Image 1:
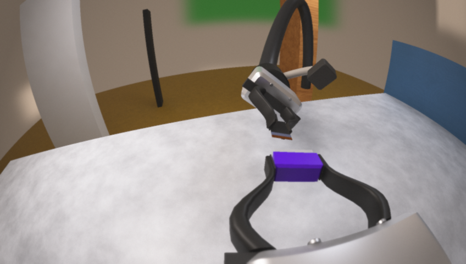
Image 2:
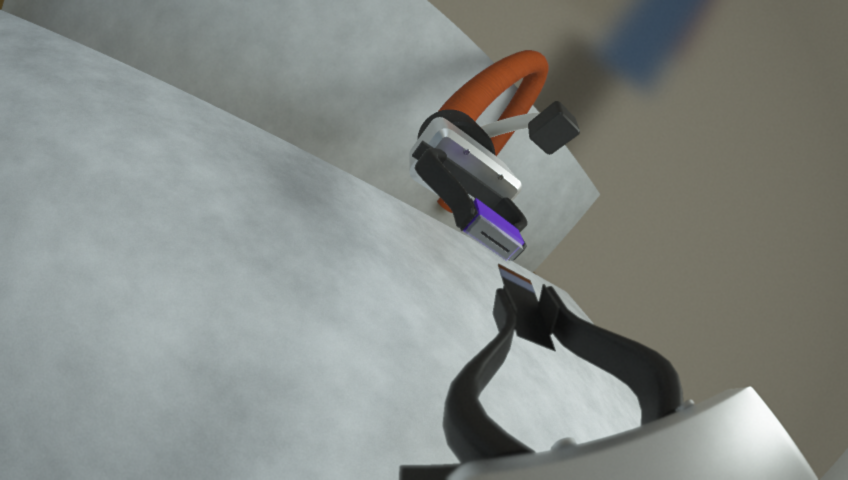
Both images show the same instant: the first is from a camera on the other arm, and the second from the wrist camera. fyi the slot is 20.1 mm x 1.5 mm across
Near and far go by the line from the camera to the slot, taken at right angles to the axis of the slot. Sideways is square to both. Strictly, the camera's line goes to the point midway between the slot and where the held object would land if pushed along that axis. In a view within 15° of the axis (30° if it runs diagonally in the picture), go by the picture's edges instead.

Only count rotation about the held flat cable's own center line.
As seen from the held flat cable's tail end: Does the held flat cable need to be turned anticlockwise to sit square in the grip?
yes

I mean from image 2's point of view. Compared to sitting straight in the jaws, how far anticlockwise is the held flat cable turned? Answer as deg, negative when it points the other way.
-28

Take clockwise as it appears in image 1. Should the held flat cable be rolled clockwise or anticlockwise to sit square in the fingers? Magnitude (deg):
clockwise, 28°

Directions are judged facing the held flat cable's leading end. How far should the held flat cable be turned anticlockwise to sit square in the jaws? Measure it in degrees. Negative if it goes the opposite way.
-28

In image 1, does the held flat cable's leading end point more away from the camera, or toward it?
toward
